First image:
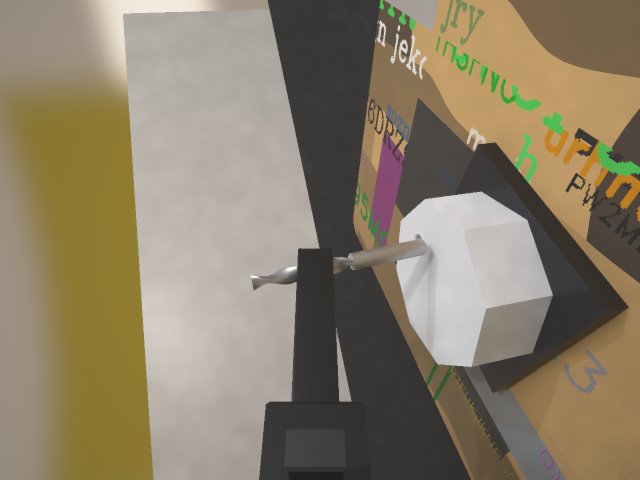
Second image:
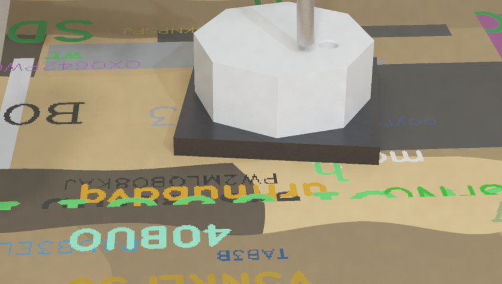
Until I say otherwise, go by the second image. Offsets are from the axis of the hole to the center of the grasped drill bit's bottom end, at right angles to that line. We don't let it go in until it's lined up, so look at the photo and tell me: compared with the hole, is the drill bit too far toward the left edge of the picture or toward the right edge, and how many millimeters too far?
Toward the left edge, 9.2 mm
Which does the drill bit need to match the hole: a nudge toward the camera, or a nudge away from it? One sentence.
It needs a nudge away from the camera.
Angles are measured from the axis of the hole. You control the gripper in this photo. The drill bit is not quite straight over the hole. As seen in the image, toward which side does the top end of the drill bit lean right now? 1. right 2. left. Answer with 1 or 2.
2
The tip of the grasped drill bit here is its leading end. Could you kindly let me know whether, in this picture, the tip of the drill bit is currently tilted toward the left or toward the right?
The tip is tilted toward the right.
